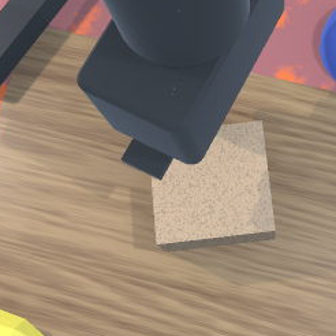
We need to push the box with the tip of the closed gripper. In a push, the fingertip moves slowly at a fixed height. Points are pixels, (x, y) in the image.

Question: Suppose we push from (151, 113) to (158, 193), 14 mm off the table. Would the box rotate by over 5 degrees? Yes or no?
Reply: Yes
